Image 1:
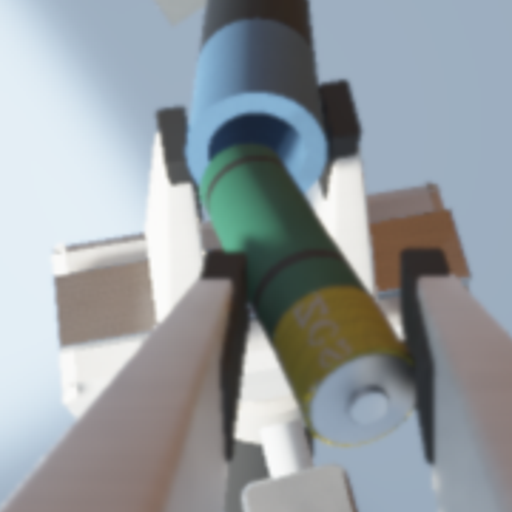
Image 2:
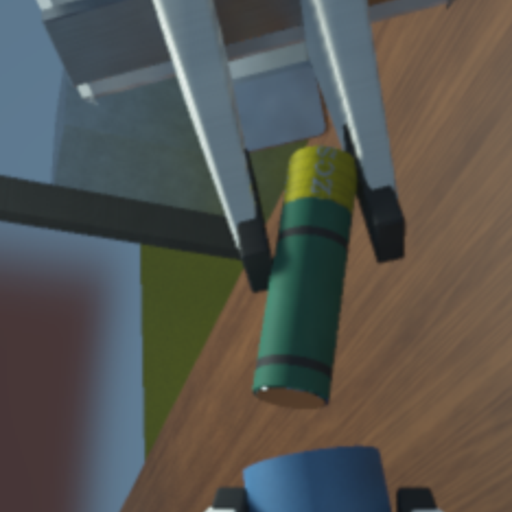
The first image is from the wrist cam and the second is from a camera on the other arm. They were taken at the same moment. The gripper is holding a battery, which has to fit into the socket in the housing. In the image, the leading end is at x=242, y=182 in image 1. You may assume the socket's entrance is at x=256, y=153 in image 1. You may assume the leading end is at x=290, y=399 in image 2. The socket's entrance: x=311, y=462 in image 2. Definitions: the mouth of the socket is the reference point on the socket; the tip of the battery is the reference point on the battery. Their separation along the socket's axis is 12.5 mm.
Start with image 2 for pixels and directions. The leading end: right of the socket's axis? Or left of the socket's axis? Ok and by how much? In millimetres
1.7 mm left
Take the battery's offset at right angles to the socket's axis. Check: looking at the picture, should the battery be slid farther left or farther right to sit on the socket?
Farther right
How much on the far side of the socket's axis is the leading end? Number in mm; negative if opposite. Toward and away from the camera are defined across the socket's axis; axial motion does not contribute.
2.8
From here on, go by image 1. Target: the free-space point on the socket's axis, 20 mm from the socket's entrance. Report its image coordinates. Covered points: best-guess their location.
x=255, y=224
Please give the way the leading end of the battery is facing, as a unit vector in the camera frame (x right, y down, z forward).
[-0.25, -0.43, 0.87]
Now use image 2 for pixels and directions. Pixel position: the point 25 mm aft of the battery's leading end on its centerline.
x=307, y=276
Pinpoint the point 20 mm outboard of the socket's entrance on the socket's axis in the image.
x=292, y=354
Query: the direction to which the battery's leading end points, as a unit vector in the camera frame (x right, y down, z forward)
[-0.16, 0.94, -0.29]
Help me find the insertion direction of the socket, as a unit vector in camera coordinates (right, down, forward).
[0.14, 0.94, -0.30]
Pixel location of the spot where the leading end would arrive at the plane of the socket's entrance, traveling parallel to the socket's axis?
x=301, y=466
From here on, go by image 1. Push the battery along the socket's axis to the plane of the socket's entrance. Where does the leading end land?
x=244, y=141
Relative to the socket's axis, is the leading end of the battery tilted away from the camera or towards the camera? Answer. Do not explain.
Away
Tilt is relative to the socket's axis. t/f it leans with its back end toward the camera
true
